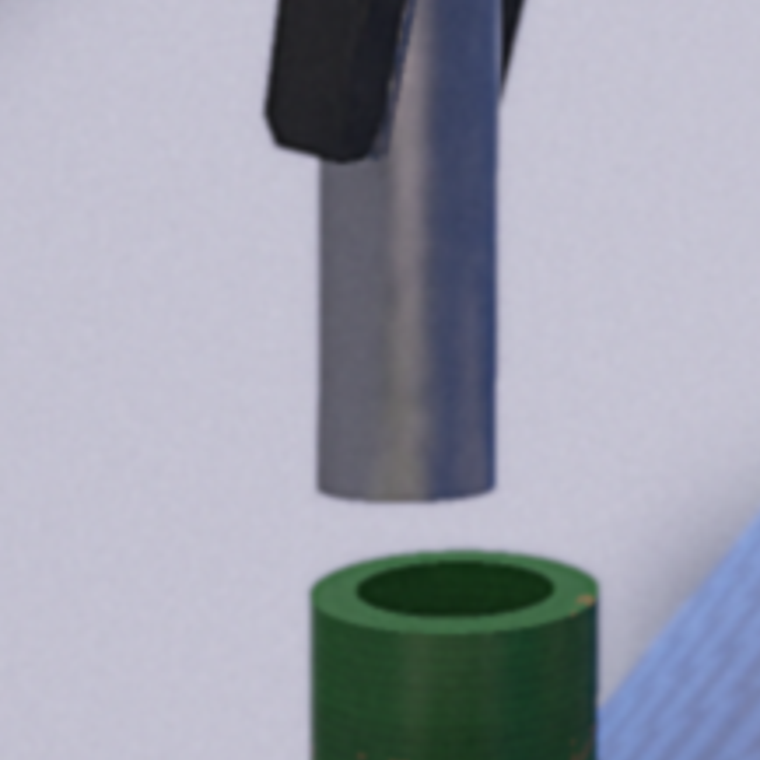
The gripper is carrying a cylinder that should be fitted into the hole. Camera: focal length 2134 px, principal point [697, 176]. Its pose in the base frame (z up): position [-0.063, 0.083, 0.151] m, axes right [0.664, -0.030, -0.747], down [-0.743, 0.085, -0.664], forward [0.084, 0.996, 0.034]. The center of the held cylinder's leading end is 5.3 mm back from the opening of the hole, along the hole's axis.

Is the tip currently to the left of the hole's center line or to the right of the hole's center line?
Left
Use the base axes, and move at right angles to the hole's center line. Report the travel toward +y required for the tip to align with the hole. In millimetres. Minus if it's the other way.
+0.7
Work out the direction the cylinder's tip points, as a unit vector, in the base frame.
[-0.75, 0.12, -0.65]
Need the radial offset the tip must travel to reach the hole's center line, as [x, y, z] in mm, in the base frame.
[1.7, 0.7, -1.7]
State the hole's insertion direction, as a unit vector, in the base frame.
[-0.74, 0.18, -0.64]
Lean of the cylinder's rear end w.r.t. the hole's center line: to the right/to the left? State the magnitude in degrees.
0°
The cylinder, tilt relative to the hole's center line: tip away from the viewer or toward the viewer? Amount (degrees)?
Toward, 4°
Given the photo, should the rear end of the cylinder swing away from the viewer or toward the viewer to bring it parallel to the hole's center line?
Toward
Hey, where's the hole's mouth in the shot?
[455, 588]
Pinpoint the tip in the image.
[406, 487]
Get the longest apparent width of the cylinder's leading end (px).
181 px
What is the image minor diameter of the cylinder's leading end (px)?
32 px
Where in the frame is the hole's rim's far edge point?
[454, 560]
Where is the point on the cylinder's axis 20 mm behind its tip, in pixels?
[409, 82]
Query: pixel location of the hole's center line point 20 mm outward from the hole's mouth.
[458, 190]
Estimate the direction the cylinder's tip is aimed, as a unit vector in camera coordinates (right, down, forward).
[-0.01, 1.00, 0.03]
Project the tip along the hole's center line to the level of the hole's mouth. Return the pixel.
[406, 592]
